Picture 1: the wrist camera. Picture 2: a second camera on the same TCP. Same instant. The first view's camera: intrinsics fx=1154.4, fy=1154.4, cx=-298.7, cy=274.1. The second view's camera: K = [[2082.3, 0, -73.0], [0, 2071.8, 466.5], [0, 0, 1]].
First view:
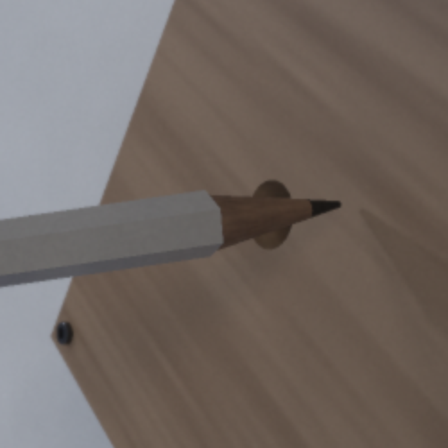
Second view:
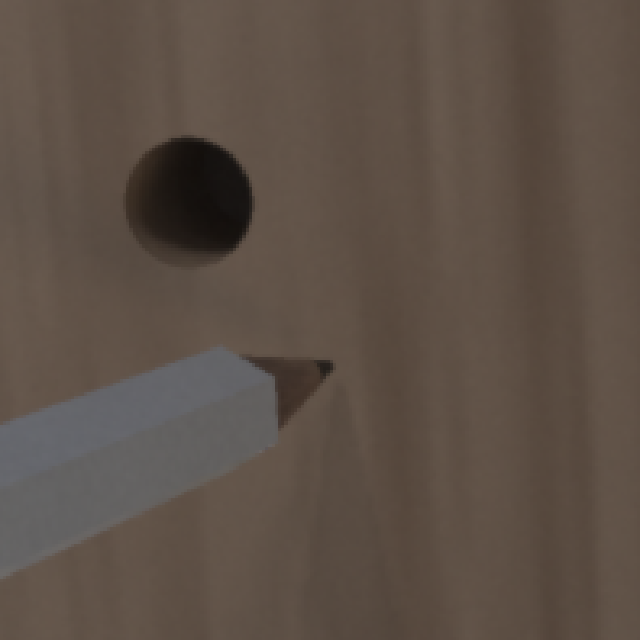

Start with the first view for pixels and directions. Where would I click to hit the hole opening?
[270, 214]
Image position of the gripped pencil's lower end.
[339, 204]
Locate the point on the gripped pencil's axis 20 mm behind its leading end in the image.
[168, 229]
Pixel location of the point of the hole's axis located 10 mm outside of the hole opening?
[198, 213]
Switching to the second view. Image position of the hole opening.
[188, 203]
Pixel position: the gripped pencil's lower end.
[328, 366]
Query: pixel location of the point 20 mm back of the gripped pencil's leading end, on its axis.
[190, 423]
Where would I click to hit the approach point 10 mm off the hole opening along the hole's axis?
[148, 223]
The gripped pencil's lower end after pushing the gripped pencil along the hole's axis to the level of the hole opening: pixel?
[333, 361]
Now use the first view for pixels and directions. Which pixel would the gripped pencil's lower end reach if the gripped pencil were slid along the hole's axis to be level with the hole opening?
[351, 204]
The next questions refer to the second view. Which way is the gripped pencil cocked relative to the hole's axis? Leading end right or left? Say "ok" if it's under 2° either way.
Right
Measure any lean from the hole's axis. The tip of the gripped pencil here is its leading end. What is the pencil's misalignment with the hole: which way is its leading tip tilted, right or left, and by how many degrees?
Right, 13 degrees
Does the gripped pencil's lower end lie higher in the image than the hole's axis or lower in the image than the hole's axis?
Lower
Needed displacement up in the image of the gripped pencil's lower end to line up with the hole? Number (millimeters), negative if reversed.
10.2
